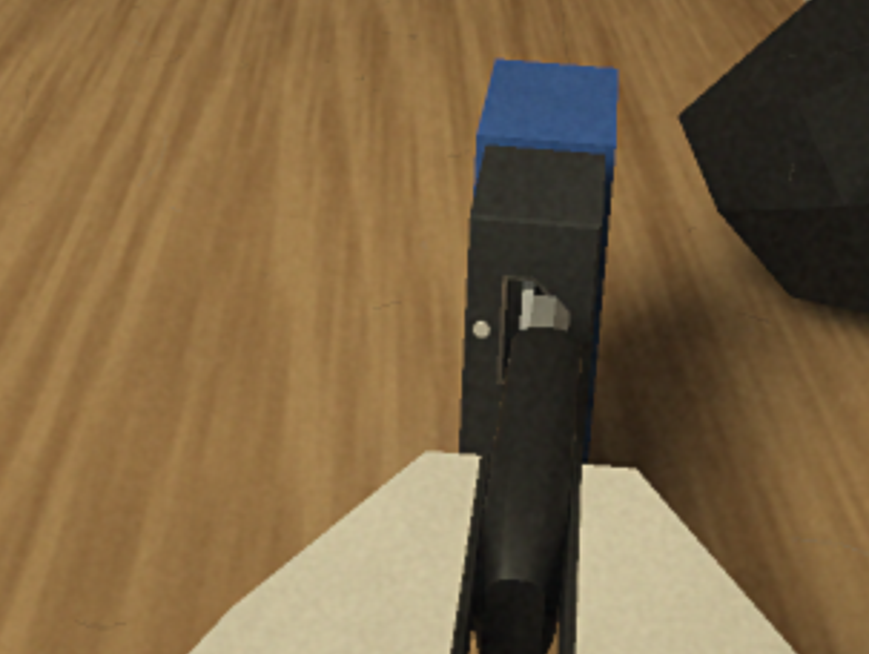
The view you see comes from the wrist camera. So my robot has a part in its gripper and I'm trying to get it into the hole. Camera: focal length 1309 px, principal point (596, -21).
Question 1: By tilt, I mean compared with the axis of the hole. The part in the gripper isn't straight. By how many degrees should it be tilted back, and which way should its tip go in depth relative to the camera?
2.2°, tip away from the camera

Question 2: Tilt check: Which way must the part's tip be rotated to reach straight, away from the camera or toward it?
The tip must be rotated 2.2° away from the camera.

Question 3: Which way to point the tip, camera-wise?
Away from the camera.

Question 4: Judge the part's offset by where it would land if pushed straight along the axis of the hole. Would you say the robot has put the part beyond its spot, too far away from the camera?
No

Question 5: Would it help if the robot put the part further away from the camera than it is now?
Yes

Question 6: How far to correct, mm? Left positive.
3 mm

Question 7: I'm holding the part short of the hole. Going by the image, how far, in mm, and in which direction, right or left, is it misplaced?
3 mm, right

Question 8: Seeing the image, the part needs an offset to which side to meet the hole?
The left
